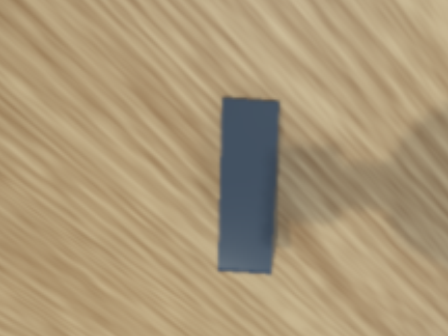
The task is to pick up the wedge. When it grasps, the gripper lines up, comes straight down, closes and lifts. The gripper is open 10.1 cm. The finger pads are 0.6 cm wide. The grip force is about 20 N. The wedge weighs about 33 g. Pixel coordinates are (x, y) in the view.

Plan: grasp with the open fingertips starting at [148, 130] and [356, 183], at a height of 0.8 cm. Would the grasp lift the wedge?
Yes
